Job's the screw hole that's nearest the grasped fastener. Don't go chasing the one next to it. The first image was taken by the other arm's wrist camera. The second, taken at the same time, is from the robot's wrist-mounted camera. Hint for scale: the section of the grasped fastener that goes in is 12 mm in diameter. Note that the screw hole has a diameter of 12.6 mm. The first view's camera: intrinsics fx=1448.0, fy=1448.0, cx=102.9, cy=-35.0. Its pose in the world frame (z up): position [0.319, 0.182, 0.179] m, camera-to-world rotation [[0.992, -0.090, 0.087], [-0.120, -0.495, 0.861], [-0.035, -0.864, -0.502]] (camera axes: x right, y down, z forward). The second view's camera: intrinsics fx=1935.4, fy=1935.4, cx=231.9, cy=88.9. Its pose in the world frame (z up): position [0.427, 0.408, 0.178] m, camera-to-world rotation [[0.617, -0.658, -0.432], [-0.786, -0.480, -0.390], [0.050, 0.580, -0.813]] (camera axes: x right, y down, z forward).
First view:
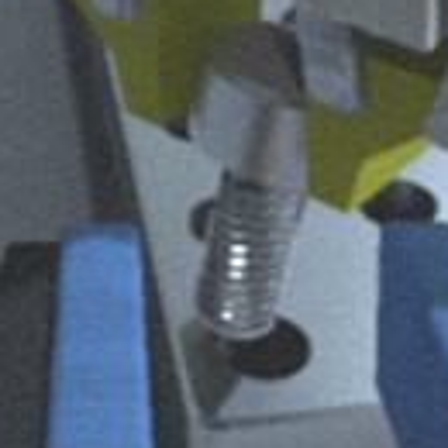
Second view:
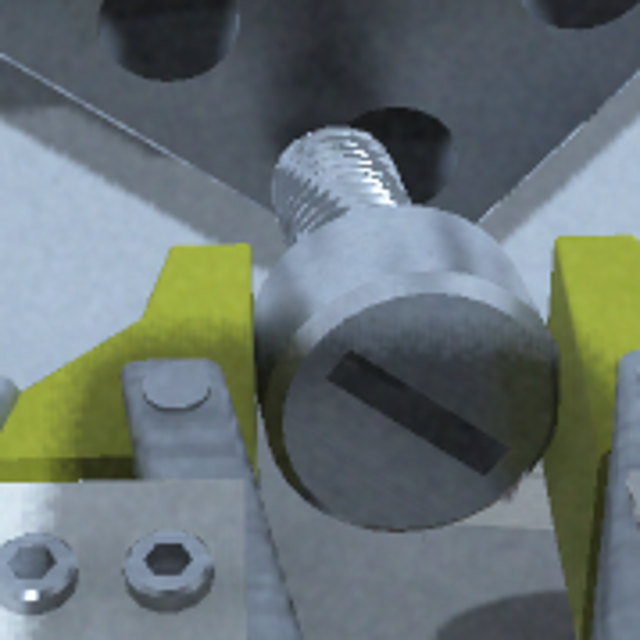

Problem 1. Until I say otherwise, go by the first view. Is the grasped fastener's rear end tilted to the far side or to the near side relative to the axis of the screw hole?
Far side
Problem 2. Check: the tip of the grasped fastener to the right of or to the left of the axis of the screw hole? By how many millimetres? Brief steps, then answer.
Leading end at (232, 311), screw hole at (265, 346)
Gap along the axis ≈ 2.7 mm
Pushed straight in, it lands at (232, 326)
Its miss has a component of 33.6 px left
Scale that way ≈ 7.37 px/mm
Offset = 33.6 / 7.37 = 4.6 mm
Final answer: Left, 4.6 mm
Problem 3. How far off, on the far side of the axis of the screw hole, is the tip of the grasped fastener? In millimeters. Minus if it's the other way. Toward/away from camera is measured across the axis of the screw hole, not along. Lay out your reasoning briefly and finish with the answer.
The first view: leading end at (232, 311), screw hole at (265, 346)
The second view: leading end at (332, 182), screw hole at (391, 161)
Let g be the gap along the axis, d the offset away from the first view's camera, and s the offset to the right in the first view
s ≈ -4.6 mm
In the first view it looks 4.4 mm out along the axis: 0.71 g + 0.7 d + 0.01 s = 4.4
In the second view it looks 0.9 mm out along the axis: 0.62 g - 0.69 d - 0.37 s = 0.9
Solving: g = 2.7 mm, d = 3.6 mm
Final answer: 3.6
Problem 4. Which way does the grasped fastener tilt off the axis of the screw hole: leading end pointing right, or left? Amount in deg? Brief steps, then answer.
Leading end at (232, 311)
30 mm back along its center line: (279, 124)
If it were straight, that would be at (235, 135)
The difference has a component of 43.8 px right
At about 7.89 px/mm, that's 43.8 / 7.89 = 5.6 mm
Its rear end leans asin(5.6 / 30) = 11° that way, so its leading end points left
Final answer: Left, 11°
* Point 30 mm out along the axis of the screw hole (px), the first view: (270, 171)
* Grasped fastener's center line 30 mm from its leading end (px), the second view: (394, 347)
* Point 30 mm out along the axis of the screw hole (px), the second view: (434, 385)
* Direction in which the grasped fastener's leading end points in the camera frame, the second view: [-0.11, -0.39, 0.91]
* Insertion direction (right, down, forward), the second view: [-0.05, -0.58, 0.81]
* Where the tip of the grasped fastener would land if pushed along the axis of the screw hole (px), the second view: (329, 164)
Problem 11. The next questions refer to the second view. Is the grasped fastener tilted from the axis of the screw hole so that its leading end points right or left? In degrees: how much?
Left, 6°
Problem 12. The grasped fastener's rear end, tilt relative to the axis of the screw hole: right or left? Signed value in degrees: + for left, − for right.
-6
